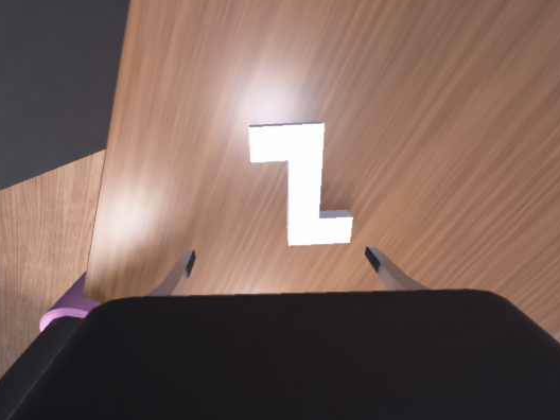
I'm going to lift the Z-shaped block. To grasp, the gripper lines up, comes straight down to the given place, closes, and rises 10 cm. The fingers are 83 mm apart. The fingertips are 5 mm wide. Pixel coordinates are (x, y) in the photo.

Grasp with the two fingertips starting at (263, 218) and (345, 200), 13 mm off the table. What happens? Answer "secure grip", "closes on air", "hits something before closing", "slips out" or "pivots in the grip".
secure grip
